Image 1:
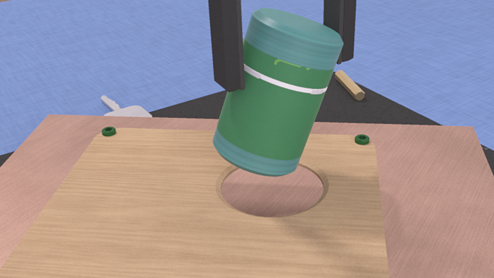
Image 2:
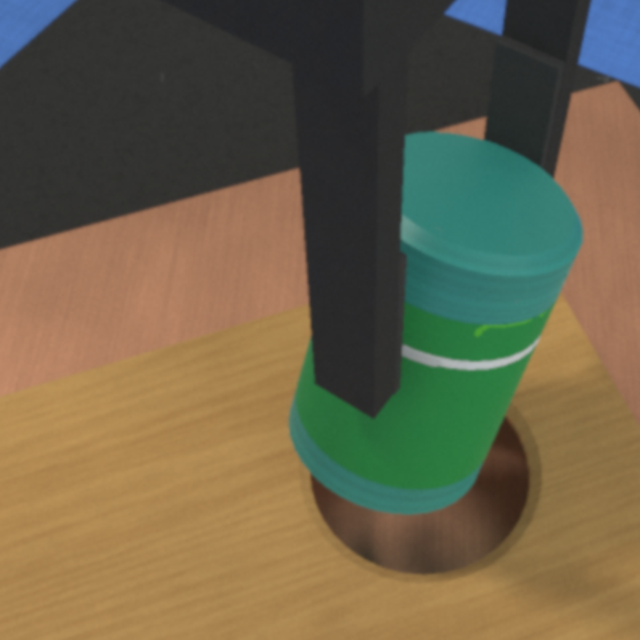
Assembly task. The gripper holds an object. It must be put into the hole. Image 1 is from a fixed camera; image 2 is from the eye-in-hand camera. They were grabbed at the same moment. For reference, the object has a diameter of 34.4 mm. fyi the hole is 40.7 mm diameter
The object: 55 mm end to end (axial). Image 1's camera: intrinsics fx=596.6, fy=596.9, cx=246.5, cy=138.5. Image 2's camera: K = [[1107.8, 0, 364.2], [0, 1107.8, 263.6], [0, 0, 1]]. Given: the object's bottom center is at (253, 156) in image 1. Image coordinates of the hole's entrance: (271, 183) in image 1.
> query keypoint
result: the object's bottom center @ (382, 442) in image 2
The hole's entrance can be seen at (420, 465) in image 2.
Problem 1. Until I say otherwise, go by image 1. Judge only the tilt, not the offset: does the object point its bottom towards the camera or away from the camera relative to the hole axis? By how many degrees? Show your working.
If it were straight, the object would be seen about 59° from end-on
It's seen about 67° from end-on
Its top leans 67 - 59 = 8° away from the camera, so its bottom points towards the camera
So: Towards, 8°
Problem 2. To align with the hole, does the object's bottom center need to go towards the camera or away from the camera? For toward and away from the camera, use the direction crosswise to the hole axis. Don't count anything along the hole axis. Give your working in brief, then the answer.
Image 1: bottom at (253, 156), hole at (271, 183)
Image 2: bottom at (382, 442), hole at (420, 465)
Let g be the gap along the axis, d the offset away from image 1's camera, and s the offset to the right in image 1
s ≈ -6.9 mm
In image 1 it looks 10.5 mm out along the axis: 0.83 g + 0.55 d + 0.01 s = 10.5
In image 2 it looks -6.9 mm across the axis (right is positive): -0.55 d + 0.83 s = -6.9
Solving: g = 11.3 mm, d = 2.1 mm
So: Towards
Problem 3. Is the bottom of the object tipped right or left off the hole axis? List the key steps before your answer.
Bottom at (253, 156)
50 mm back along its center line: (295, 35)
If it were straight, that would be at (249, 33)
The difference has a component of 46.7 px right
At about 2.83 px/mm, that's 46.7 / 2.83 = 16.5 mm
Its top leans asin(16.5 / 50) = 19° that way, so its bottom points left
So: Left
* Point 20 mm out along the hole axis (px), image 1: (271, 139)
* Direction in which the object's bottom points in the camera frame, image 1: [-0.30, 0.88, 0.36]
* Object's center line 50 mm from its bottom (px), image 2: (466, 215)
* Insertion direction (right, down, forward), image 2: [0.00, 0.60, 0.80]
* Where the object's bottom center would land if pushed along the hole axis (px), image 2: (381, 472)
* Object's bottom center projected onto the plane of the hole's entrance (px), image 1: (254, 181)
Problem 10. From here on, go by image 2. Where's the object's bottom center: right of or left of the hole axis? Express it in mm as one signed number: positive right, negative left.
-6.9
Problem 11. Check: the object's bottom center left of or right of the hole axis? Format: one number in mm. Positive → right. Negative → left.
-6.9
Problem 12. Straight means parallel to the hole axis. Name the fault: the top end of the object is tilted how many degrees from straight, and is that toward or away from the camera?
16 degrees away from the camera
